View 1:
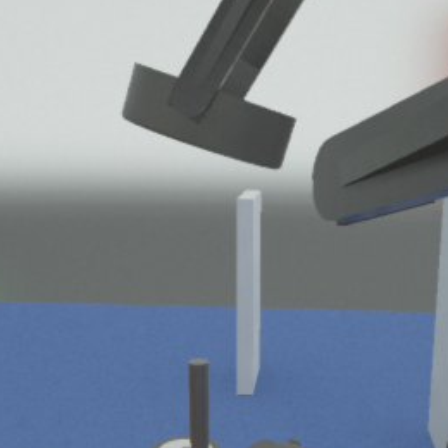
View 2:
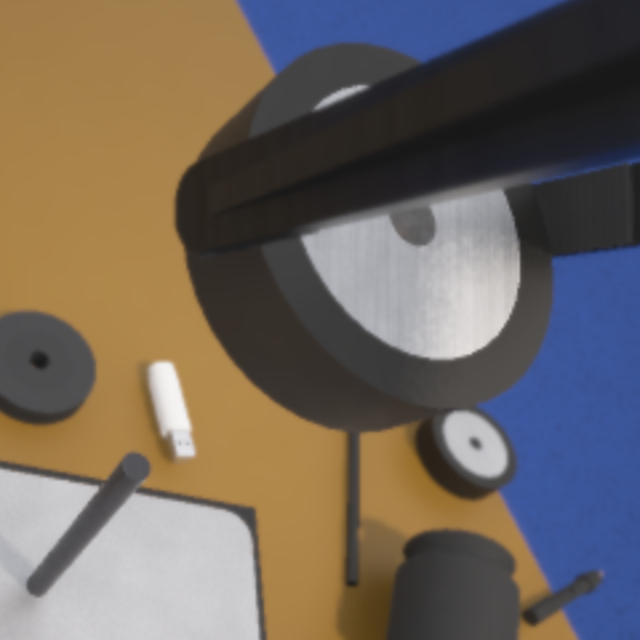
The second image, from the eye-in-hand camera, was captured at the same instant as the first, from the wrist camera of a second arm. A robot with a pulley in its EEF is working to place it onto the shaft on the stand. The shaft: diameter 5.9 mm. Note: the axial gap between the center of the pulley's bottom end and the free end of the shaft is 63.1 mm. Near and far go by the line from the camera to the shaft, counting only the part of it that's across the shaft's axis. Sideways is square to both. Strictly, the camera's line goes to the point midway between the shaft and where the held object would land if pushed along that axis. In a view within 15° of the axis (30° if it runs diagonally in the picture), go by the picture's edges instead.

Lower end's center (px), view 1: [202, 143]
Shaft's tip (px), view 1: [198, 361]
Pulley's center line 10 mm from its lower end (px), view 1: [212, 108]
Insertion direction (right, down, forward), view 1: [-0.02, 0.97, 0.26]
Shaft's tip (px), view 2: [136, 466]
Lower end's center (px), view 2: [331, 263]
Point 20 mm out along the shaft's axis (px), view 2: [179, 414]
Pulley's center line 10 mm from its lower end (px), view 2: [383, 233]
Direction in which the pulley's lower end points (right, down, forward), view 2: [-0.41, 0.25, 0.88]
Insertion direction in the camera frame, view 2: [-0.34, 0.53, 0.78]
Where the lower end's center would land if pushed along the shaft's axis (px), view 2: [151, 471]
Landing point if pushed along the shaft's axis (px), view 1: [204, 359]
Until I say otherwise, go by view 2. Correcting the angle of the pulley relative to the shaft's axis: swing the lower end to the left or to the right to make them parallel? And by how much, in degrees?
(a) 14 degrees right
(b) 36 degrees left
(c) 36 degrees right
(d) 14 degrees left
a
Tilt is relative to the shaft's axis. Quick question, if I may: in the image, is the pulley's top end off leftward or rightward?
It is off 14° rightward.
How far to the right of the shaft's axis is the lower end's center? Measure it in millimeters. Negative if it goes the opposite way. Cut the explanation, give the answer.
+2.8
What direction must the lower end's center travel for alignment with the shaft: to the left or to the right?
Left
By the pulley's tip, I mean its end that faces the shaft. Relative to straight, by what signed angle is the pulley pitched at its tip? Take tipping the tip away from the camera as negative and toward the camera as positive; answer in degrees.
-10°
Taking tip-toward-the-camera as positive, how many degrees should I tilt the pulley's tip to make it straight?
10 degrees
